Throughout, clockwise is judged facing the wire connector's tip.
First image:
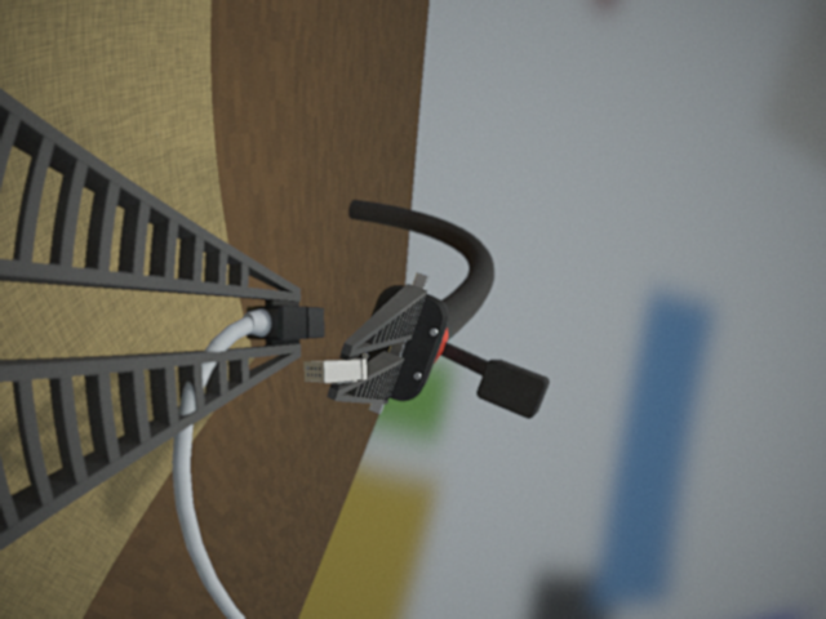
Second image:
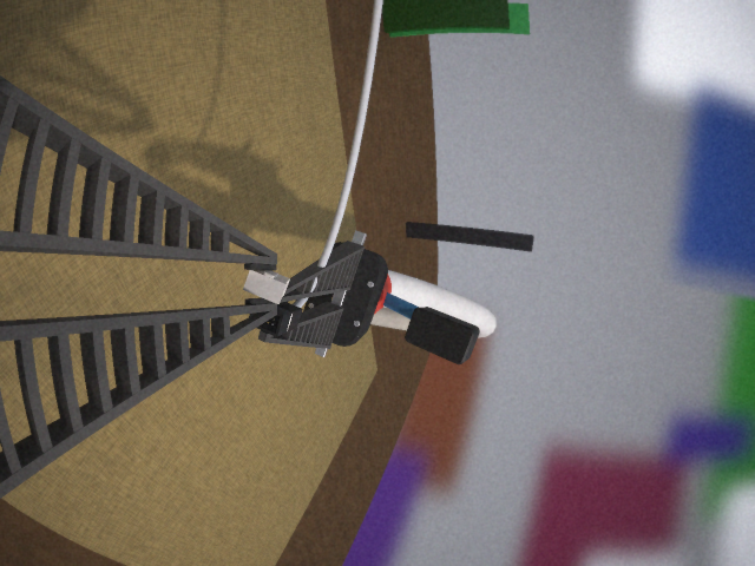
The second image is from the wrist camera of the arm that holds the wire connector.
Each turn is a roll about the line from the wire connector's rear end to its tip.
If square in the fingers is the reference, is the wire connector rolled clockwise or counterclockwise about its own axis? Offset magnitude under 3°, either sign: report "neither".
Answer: counterclockwise
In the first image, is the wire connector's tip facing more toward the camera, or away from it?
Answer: toward
